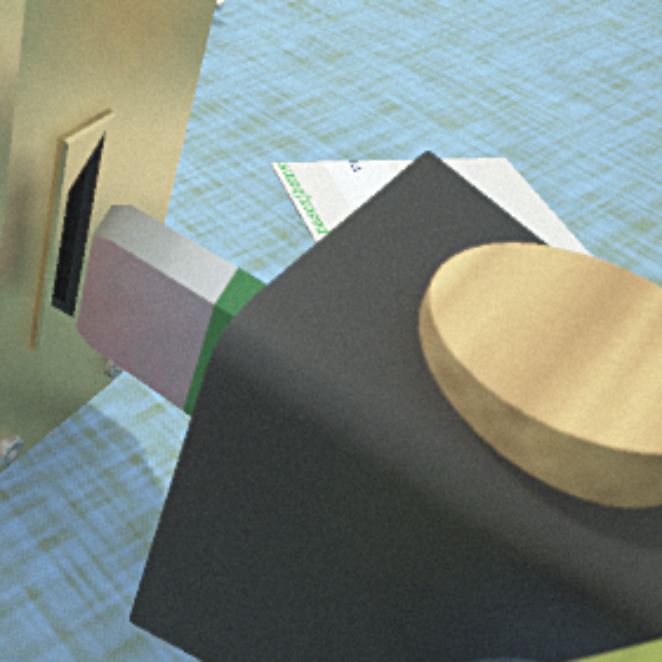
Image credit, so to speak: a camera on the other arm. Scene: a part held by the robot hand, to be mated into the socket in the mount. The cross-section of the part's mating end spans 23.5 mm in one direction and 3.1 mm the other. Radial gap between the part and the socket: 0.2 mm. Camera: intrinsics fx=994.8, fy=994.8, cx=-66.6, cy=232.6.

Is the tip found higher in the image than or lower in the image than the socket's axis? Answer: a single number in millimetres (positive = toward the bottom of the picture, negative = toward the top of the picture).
3
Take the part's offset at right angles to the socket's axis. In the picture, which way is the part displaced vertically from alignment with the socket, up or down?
Down
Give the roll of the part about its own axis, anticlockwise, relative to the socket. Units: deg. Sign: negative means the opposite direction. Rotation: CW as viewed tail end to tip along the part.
0.0
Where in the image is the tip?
(91, 278)
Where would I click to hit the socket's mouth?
(73, 241)
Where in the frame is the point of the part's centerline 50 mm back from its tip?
(517, 556)
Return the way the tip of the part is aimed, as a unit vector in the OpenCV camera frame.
[-0.69, -0.48, 0.54]
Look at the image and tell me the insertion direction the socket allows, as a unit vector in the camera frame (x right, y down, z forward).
[-0.69, -0.48, 0.54]
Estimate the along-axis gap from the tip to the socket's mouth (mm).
4 mm
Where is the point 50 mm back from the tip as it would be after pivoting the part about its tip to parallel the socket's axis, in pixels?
(517, 556)
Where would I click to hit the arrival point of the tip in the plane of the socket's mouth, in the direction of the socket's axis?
(63, 260)
